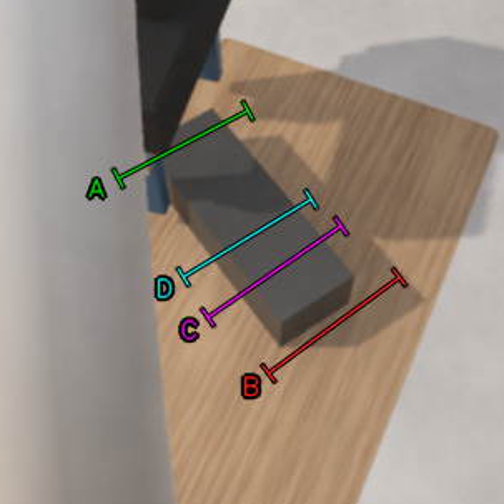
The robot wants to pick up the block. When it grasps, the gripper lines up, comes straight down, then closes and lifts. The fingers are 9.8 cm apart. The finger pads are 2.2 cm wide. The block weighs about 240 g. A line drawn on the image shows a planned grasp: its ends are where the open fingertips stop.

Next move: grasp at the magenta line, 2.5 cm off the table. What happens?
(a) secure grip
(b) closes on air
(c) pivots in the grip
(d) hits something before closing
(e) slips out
a
